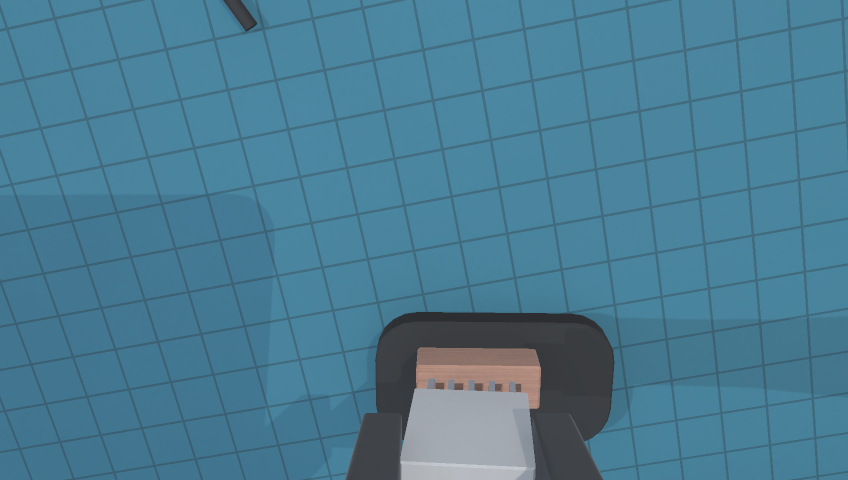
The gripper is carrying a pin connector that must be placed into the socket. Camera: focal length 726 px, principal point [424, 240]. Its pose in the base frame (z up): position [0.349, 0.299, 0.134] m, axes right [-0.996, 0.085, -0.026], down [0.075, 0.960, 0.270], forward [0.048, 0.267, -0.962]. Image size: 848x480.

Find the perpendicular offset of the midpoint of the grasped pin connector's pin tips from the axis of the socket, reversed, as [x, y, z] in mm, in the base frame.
[-1.1, 3.5, 0.0]

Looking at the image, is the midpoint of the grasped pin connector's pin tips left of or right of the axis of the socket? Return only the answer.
Left

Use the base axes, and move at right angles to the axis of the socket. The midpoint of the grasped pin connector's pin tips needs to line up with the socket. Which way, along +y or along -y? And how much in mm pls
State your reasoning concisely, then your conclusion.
Move right ≈ 1.1 mm, along [-1.00, -0.01, 0.00]
Move farther from the camera ≈ 3.5 mm, along [-0.01, 1.00, 0.00]
y: 1.1 × -0.01 + 3.5 × 1.0 = 3.5 mm
Answer: +y, 3.5 mm

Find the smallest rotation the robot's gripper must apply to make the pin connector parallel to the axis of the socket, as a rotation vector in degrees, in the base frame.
[0, -3, 0]

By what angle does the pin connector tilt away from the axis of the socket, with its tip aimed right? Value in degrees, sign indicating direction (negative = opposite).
3

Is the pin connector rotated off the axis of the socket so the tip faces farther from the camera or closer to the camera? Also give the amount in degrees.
Farther, 1°

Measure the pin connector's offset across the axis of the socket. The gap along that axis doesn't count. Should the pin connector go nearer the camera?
No

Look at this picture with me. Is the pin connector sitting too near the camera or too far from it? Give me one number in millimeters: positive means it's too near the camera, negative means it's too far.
+3.5 mm
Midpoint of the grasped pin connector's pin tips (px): [471, 382]
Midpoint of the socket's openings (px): [478, 388]
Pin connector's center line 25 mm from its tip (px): [467, 463]
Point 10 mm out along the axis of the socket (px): [480, 415]
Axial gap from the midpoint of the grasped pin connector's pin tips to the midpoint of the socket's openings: 4.6 mm
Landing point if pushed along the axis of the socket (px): [470, 371]
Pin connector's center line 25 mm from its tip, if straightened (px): [478, 464]
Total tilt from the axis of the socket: 3°
